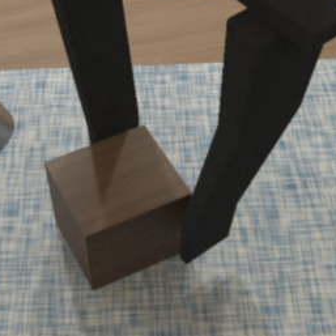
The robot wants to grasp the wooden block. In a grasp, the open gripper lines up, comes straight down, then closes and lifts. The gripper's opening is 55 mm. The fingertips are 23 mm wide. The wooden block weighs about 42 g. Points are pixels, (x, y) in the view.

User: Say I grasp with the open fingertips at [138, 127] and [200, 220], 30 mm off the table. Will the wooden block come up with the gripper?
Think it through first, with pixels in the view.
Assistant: Way in: clear.
The fingers overlap it by 10 mm from their tips.
Width at the pads: 39 mm
Once gripped, the pads press on it head-on.
Weight: about 42 g
Center of mass: [118, 208], 19 mm horizontally from the middle of where it's gripped
The pads can hold that.
Answer: Yes.
